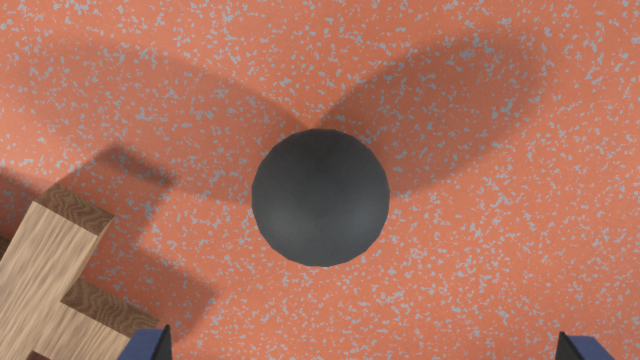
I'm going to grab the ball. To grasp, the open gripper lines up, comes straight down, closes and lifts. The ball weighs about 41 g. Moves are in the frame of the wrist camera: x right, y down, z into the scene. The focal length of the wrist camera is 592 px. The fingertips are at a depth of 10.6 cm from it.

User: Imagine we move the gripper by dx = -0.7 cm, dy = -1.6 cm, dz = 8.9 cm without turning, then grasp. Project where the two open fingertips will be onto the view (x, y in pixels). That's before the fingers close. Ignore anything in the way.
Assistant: (217, 221) and (426, 225)

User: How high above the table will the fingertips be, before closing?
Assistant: 5.0 cm

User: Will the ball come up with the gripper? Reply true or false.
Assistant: false

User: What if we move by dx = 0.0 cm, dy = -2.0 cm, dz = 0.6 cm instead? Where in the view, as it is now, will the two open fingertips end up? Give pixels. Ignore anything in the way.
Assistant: (180, 232) and (542, 239)

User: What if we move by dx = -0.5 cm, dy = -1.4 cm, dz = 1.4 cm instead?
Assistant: (165, 255) and (504, 262)

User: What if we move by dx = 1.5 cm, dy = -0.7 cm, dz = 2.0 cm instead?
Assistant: (265, 285) and (587, 290)
